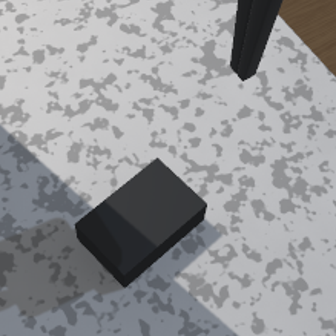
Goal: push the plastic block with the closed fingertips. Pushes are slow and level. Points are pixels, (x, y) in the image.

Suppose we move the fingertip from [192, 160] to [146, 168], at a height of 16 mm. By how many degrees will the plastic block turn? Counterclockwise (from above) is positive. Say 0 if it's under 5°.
14
